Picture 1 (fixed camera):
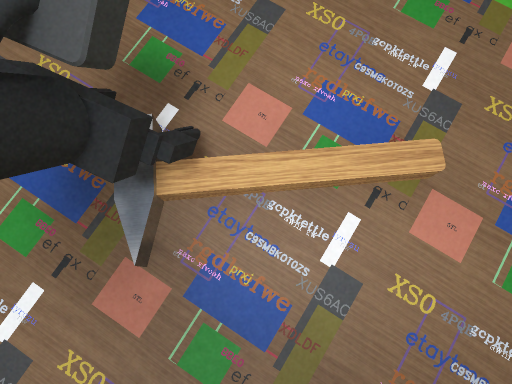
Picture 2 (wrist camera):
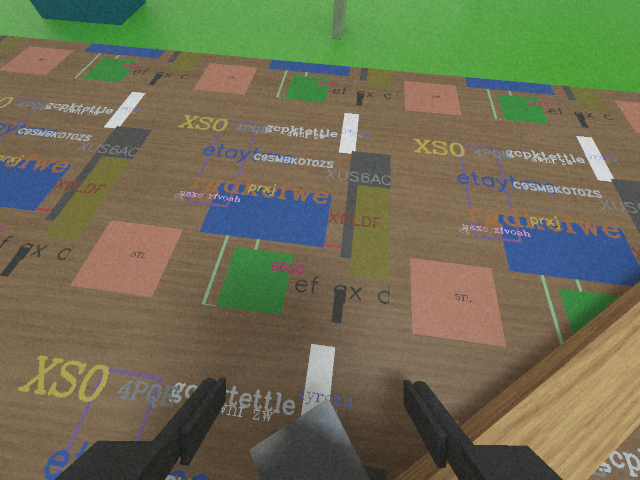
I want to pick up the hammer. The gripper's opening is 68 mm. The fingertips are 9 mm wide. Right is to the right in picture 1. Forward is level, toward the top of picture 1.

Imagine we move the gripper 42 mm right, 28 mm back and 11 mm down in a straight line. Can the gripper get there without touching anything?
No.
